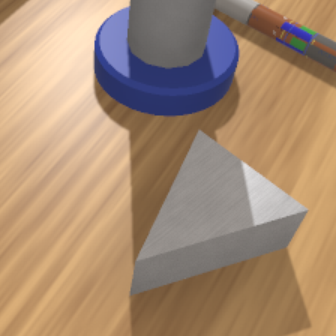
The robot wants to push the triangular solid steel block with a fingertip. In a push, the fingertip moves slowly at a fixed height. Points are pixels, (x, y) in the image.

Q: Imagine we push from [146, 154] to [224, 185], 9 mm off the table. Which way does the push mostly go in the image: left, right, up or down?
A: right

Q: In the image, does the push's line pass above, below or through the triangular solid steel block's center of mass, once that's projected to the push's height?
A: Above it

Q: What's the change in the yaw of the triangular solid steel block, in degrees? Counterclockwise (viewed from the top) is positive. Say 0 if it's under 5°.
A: -41
